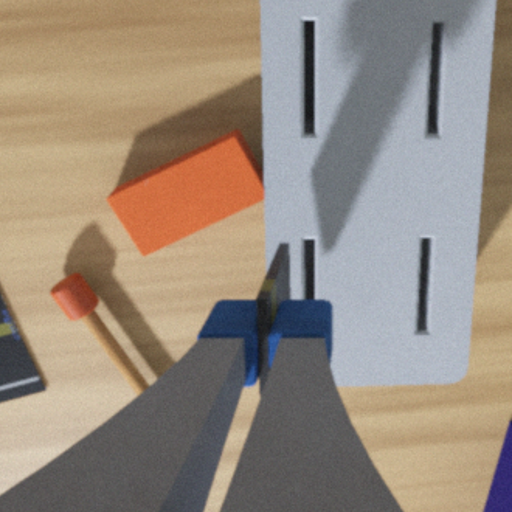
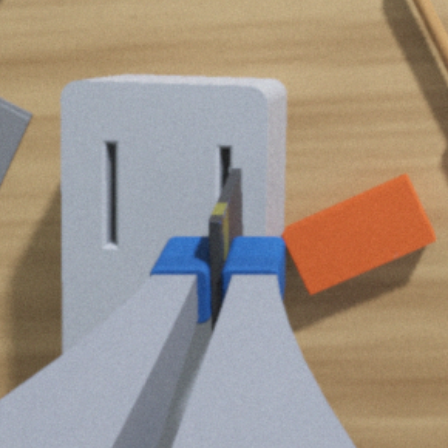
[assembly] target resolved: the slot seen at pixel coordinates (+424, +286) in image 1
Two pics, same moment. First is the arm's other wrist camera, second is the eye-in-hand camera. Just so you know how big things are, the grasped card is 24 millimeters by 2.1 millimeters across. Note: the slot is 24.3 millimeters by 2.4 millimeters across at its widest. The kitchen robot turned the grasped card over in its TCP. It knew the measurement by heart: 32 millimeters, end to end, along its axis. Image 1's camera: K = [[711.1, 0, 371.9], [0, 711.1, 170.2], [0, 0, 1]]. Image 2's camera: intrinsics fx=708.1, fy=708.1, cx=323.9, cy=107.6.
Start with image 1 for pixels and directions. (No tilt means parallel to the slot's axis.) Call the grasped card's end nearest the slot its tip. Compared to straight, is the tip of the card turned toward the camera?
No
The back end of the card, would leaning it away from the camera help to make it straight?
Yes
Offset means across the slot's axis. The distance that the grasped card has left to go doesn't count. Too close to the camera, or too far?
Too close.
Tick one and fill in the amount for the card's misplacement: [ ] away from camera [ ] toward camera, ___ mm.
Toward camera, 7.1 mm
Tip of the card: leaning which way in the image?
Right
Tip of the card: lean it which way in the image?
Left
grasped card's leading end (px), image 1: (286, 295)
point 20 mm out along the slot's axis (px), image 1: (439, 330)
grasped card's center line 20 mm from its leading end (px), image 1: (273, 333)
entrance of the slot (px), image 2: (110, 195)
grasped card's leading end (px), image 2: (238, 221)
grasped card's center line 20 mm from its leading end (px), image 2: (225, 258)
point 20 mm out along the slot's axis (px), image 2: (72, 215)
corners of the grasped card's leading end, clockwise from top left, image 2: (231, 168), (241, 168), (244, 272), (234, 272)
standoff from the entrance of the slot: 0.82 cm
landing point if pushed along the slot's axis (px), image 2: (245, 212)
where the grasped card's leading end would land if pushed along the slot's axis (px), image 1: (287, 278)
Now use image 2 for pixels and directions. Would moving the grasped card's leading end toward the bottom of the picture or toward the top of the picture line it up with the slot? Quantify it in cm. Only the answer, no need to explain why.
0.35 cm up
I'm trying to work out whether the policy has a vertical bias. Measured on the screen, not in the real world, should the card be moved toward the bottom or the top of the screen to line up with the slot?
Top
